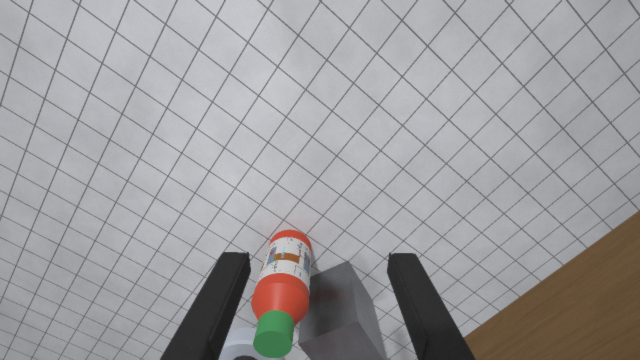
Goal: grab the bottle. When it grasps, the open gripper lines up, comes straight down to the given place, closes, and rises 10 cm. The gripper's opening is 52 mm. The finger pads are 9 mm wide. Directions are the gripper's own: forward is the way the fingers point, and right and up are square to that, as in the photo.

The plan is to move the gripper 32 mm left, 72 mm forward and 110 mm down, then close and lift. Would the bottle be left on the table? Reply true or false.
false
